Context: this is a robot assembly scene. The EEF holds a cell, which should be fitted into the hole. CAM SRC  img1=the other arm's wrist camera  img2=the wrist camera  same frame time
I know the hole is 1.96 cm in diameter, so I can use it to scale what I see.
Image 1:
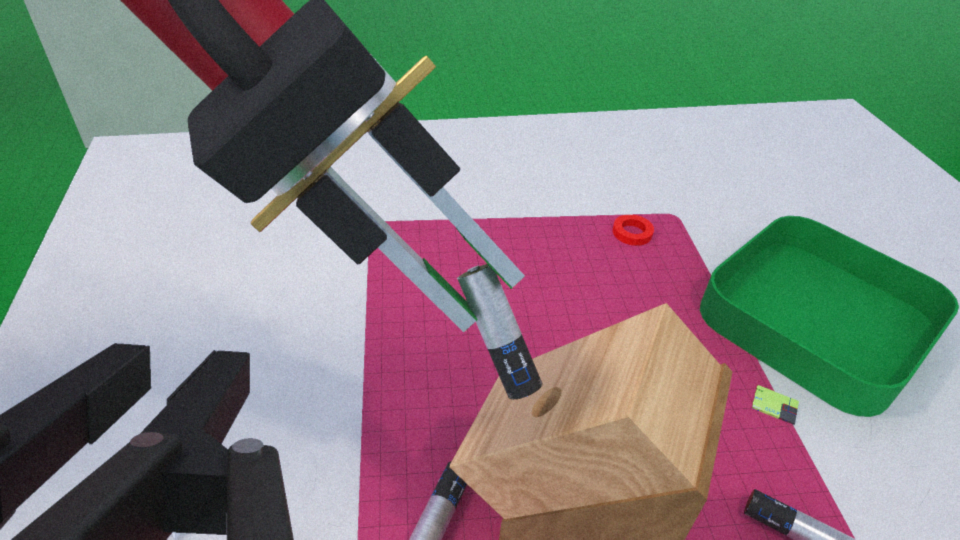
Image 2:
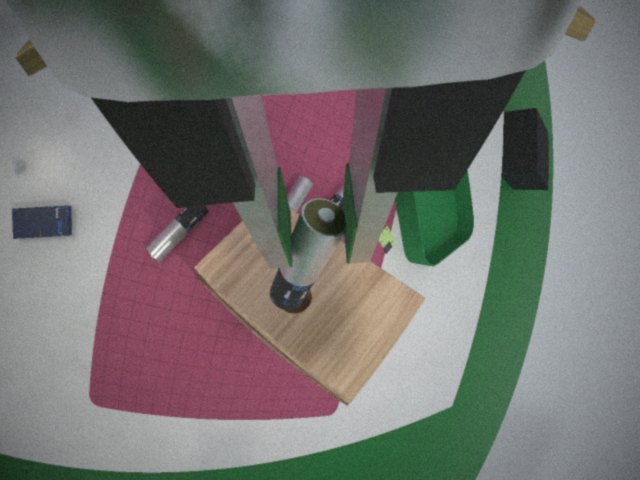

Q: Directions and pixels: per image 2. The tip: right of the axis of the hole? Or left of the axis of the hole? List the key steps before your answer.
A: Tip at [286, 294], hole at [294, 297]
Gap along the axis ≈ 13.2 mm
Pushed straight in, it lands at [289, 302]
Its miss has a component of 6.9 px left
Scale that way ≈ 1.75 px/mm
Offset = 6.9 / 1.75 = 3.9 mm
Answer: left
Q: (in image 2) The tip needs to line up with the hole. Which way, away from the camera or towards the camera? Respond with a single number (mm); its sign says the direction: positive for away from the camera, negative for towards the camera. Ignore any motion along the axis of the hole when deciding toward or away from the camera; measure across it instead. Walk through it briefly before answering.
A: Image 2: tip at [286, 294], hole at [294, 297]
Image 1: tip at [525, 391], hole at [546, 402]
Let g be the gap along the axis, d the offset away from image 2's camera, and s the offset to the right in image 2
s ≈ -3.9 mm
In image 2 it looks 2.6 mm out along the axis: 0.36 g + 0.93 d + 0.03 s = 2.6
In image 1 it looks 10.8 mm out along the axis: 0.91 g + 0.41 d + 0.07 s = 10.8
Solving: g = 13.1 mm, d = -2.2 mm
Answer: 2.2
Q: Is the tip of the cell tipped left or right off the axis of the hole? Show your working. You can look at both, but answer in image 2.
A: Tip at [286, 294]
50 mm back along its center line: [313, 240]
If it were straight, that would be at [269, 249]
The difference has a component of 45.1 px right
At about 2.55 px/mm, that's 45.1 / 2.55 = 17.7 mm
Its rear end leans asin(17.7 / 50) = 21° that way, so its tip points left
Answer: left
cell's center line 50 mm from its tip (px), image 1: [486, 298]
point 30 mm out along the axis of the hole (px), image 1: [506, 361]
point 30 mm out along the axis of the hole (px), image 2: [288, 276]
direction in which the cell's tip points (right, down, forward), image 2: [-0.31, 0.58, 0.76]
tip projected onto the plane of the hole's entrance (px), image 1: [543, 408]
